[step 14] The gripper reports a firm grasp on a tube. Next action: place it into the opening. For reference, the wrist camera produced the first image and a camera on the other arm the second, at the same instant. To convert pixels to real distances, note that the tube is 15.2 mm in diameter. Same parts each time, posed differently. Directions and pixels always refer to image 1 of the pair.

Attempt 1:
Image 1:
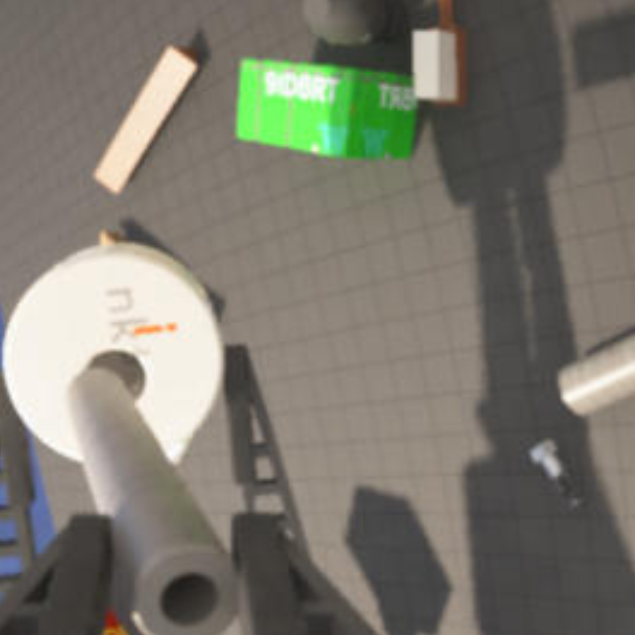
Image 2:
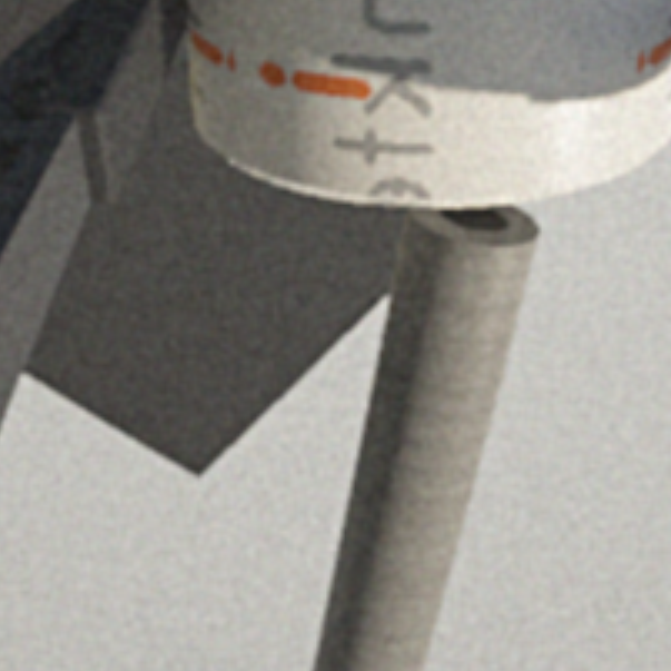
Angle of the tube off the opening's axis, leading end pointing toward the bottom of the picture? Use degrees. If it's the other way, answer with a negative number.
-1
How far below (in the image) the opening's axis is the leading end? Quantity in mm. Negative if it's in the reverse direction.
2.0
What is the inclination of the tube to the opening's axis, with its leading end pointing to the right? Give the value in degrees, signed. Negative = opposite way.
-11

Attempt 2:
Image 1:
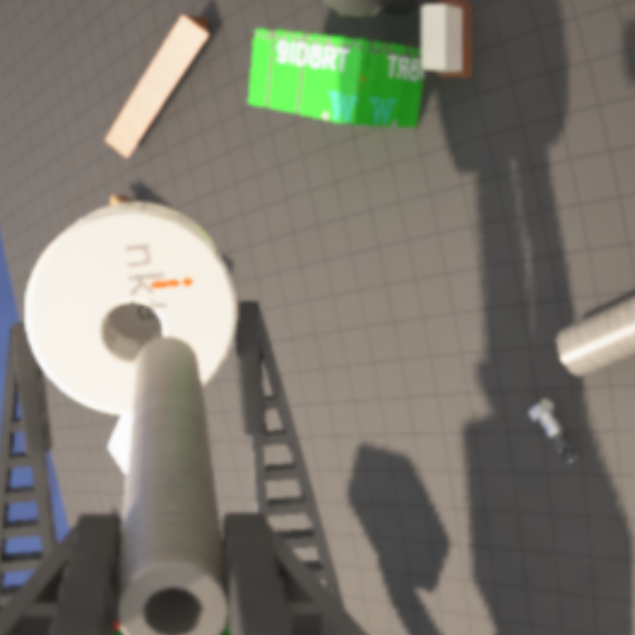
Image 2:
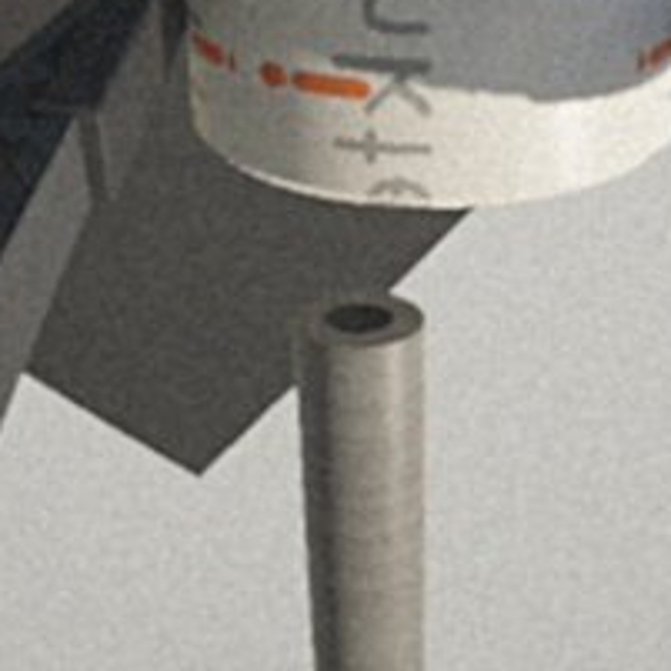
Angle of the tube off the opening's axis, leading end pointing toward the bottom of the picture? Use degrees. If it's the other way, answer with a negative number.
-4
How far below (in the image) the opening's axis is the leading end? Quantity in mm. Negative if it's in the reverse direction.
3.9
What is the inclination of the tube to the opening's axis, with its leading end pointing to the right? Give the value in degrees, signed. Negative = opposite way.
-1

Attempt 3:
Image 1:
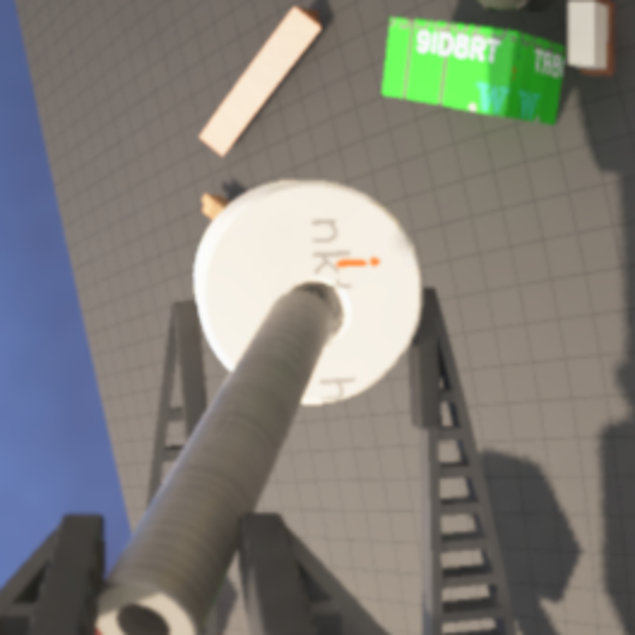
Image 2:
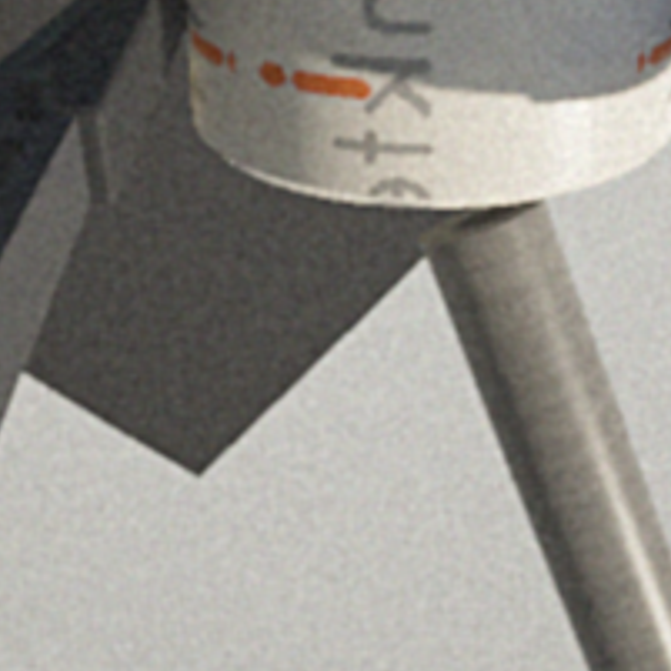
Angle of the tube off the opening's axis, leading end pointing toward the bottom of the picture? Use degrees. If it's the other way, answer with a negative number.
-15
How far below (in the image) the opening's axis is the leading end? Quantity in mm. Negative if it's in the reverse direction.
0.2
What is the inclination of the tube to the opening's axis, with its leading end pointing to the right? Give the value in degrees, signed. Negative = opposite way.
19

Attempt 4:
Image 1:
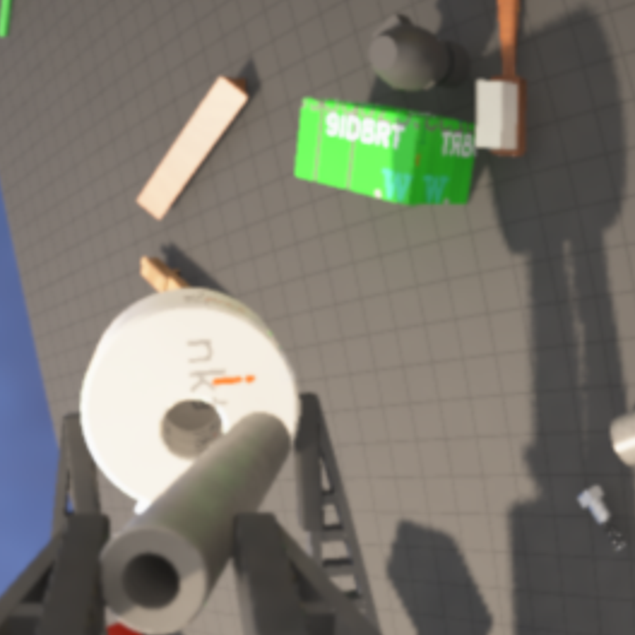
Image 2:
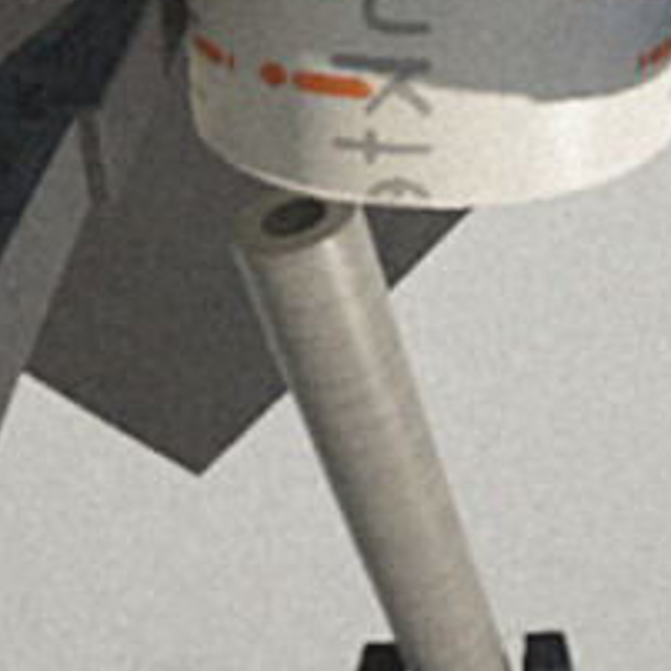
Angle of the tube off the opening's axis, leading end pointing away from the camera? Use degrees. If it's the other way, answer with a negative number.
9
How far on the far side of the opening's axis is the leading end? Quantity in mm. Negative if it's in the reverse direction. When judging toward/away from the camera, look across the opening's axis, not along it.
3.5
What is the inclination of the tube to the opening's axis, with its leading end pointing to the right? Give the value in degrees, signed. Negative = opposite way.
12

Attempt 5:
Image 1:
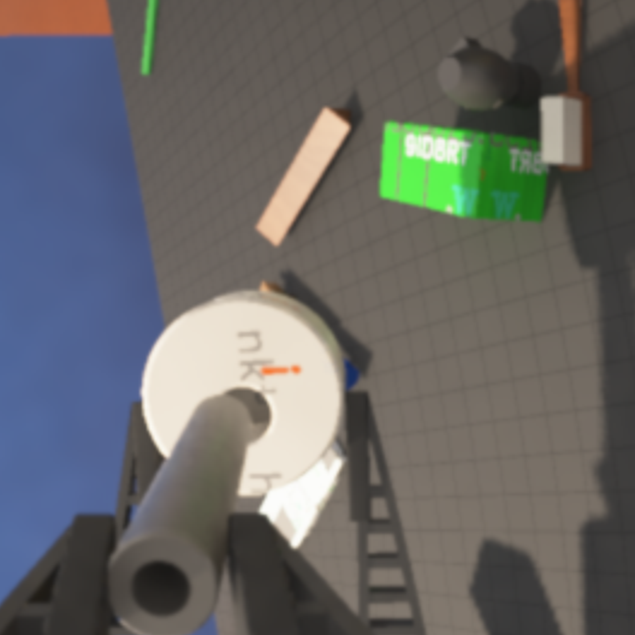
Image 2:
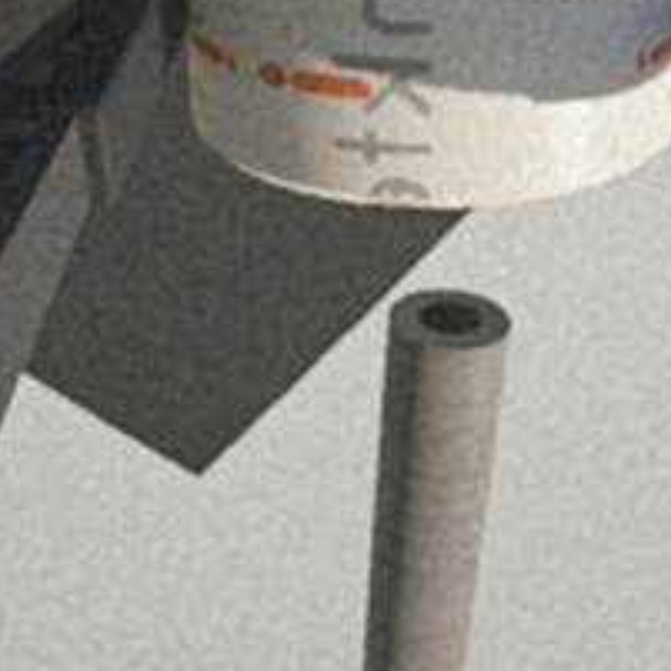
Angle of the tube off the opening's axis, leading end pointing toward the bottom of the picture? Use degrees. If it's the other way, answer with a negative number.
0
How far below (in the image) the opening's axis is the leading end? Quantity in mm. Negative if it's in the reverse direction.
-2.8
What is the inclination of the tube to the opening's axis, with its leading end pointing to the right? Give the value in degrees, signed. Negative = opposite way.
-5
